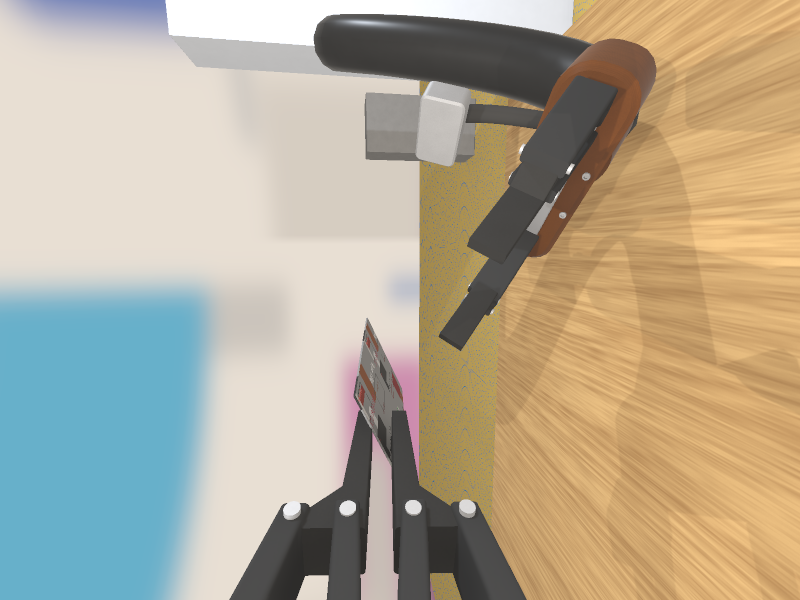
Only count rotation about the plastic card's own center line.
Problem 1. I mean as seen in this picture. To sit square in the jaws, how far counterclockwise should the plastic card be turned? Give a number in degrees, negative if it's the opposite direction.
-25
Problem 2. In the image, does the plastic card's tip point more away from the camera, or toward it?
Away
